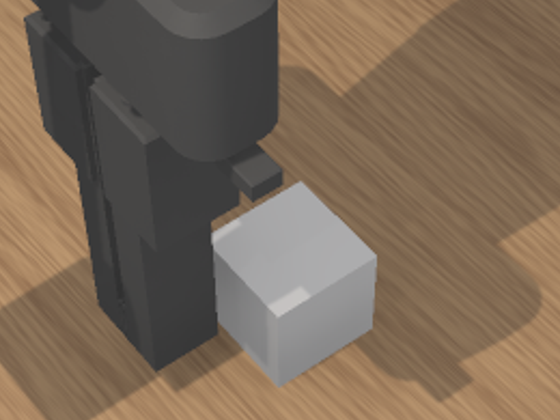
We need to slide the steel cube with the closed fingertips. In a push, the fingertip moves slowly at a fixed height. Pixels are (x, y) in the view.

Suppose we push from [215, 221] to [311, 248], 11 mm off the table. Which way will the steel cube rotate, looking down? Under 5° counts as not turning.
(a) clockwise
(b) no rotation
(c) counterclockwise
a
